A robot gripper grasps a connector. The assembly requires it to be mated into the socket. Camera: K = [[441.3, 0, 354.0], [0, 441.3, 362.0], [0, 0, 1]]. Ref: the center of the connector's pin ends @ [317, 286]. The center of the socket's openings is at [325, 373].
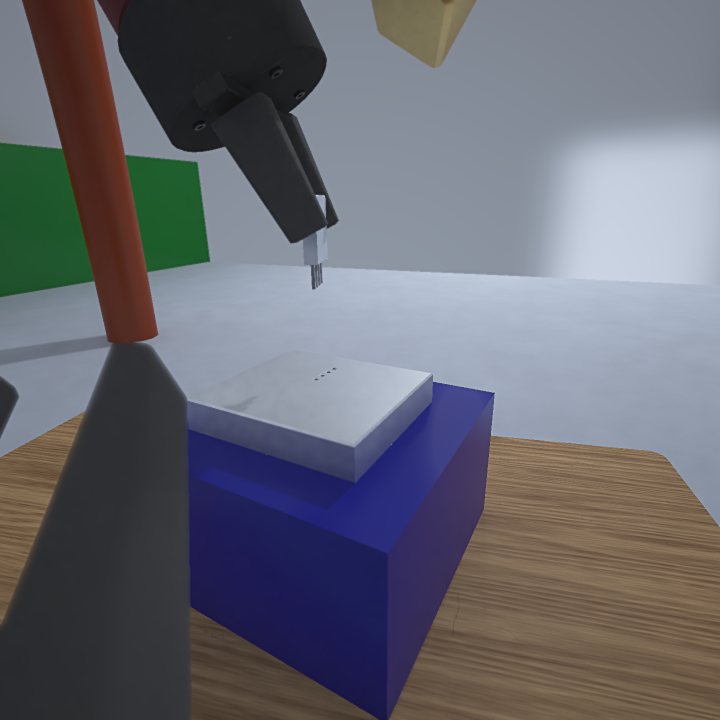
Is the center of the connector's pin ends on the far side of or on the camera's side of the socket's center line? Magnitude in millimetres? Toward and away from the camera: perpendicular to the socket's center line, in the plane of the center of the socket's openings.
6 mm to the far side
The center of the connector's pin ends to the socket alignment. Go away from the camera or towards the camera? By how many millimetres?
6 mm towards
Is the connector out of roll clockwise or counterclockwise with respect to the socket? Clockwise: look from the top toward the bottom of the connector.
counterclockwise
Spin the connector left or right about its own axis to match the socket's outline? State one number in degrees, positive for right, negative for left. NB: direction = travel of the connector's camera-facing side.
-22
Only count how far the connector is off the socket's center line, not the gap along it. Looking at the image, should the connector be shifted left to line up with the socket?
No
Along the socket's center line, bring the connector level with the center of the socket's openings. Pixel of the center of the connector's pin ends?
[321, 369]
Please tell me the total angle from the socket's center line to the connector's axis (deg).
0
